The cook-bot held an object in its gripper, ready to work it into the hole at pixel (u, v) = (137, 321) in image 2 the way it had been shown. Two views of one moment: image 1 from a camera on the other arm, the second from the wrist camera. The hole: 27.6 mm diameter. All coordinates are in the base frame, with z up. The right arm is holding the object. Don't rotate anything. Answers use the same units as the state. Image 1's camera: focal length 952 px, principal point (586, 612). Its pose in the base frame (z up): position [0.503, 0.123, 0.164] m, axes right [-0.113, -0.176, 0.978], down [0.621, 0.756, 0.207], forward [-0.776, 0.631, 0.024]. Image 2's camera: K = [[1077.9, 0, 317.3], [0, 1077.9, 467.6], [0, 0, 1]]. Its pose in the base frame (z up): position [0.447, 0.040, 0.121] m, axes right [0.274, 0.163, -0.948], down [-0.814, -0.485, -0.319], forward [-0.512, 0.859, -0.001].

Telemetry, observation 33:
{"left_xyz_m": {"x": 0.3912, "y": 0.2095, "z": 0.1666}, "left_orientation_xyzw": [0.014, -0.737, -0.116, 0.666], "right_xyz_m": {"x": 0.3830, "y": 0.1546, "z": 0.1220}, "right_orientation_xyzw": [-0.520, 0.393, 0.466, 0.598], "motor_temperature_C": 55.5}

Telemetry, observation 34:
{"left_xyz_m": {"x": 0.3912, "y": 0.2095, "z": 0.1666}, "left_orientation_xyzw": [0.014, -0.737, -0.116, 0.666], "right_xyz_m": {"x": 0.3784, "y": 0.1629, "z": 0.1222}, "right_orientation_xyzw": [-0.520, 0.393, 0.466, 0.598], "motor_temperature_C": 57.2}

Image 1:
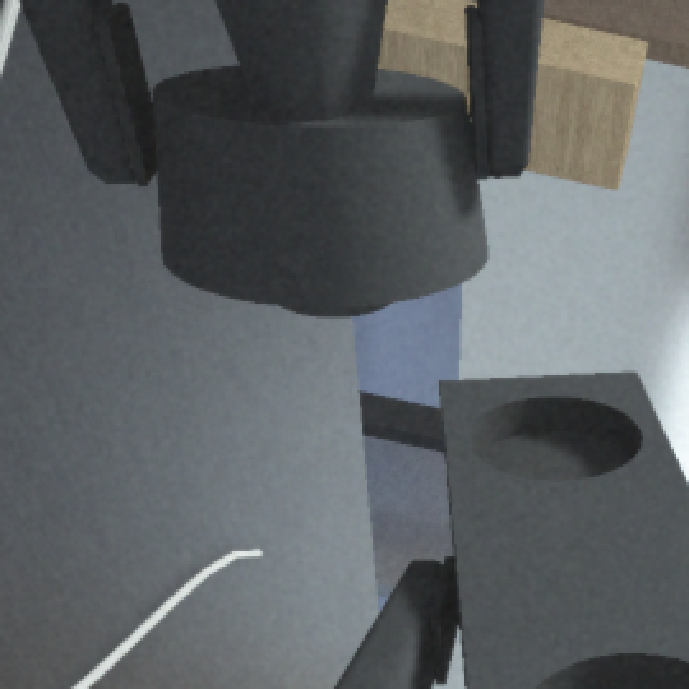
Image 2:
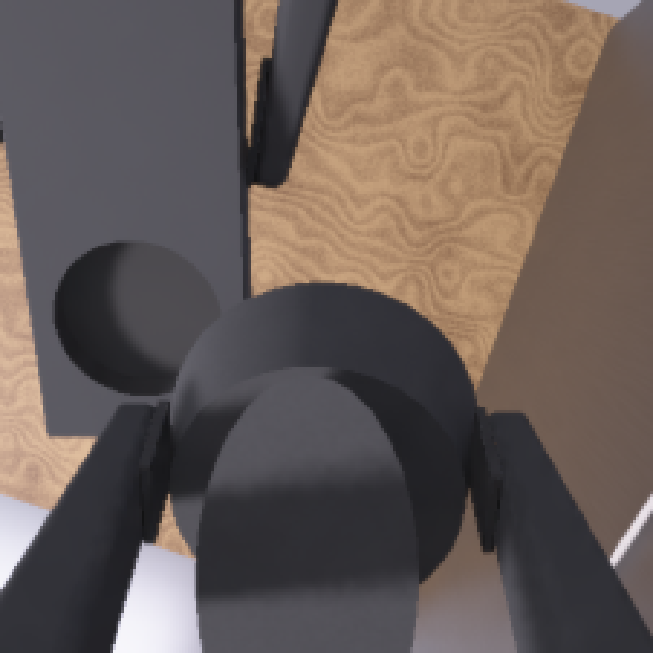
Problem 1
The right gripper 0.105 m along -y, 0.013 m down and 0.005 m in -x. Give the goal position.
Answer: {"x": 0.3734, "y": 0.0579, "z": 0.1092}

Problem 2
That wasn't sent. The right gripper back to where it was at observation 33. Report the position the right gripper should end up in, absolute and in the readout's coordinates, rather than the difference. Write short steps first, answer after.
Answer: Now at {"x": 0.3784, "y": 0.1629, "z": 0.1222}
Move by {"x": 0.0046, "y": -0.0083, "z": -0.0002}
x: 0.3784 + 0.0046 = 0.3830
y: 0.1629 - 0.0083 = 0.1546
z: 0.1222 - 0.0002 = 0.1220
=> {"x": 0.3830, "y": 0.1546, "z": 0.1220}

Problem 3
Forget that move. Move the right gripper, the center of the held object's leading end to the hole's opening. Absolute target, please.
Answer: {"x": 0.3723, "y": 0.1807, "z": 0.1559}

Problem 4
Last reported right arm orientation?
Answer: [-0.520, 0.393, 0.466, 0.598]
